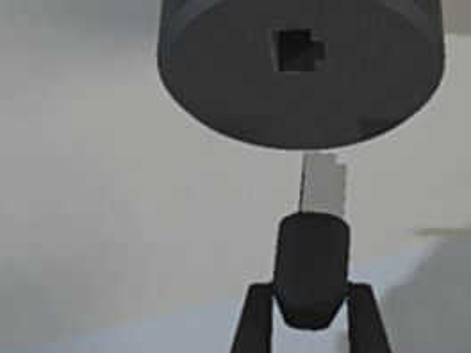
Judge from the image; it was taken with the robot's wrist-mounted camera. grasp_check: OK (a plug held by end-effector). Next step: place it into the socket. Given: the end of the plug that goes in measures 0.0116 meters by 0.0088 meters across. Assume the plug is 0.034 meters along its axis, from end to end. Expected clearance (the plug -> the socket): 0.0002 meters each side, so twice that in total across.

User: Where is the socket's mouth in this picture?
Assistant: (293, 51)
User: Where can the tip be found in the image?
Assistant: (319, 169)
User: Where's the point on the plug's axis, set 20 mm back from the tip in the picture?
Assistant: (312, 253)
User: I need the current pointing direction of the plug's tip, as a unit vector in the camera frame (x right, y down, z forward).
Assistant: [0.08, -0.87, 0.48]
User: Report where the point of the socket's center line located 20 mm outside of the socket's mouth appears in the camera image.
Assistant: (292, 144)
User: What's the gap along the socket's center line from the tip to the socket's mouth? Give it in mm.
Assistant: 10.8 mm
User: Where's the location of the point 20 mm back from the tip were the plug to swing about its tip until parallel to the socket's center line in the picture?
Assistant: (320, 258)
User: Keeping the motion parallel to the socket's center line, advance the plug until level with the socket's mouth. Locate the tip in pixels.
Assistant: (319, 124)
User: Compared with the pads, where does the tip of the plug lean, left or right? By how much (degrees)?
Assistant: right, 5°
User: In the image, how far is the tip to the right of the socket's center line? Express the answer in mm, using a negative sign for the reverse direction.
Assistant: 5.2
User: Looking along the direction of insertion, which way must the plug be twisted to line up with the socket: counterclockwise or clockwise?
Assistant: counterclockwise
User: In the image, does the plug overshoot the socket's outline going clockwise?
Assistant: Yes.
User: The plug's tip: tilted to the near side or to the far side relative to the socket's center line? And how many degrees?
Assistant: far side, 6°
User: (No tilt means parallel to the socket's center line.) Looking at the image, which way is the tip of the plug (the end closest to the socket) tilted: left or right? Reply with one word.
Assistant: right
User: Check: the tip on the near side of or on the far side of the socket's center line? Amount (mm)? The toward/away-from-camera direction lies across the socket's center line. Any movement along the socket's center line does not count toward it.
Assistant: far side, 24.3 mm
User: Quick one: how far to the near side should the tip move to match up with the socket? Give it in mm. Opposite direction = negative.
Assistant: 24.3
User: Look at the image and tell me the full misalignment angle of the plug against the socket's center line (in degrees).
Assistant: 7°
